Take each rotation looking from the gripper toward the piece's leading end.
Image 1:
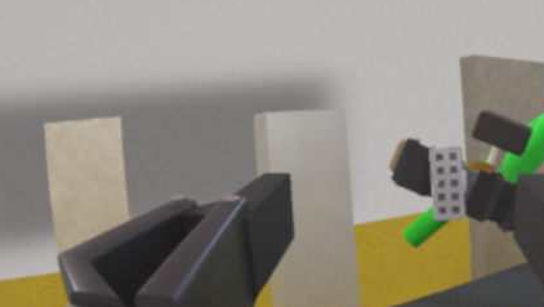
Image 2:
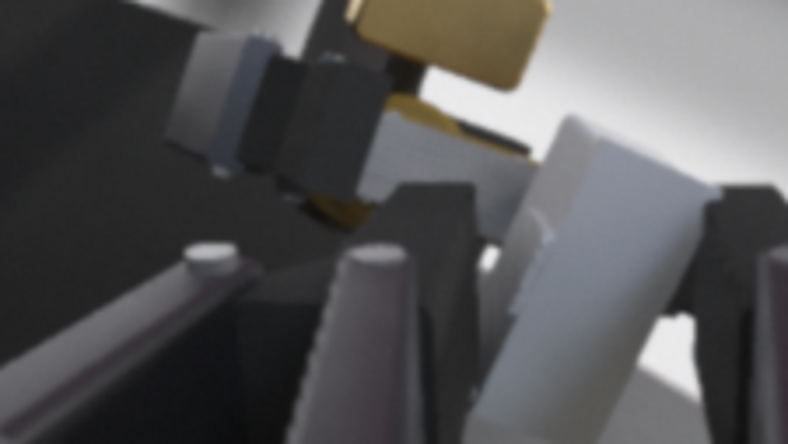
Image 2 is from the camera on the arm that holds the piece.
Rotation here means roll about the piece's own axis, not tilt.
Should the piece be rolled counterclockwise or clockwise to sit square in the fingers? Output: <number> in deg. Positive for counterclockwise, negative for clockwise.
26
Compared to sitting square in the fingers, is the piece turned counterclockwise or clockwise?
clockwise
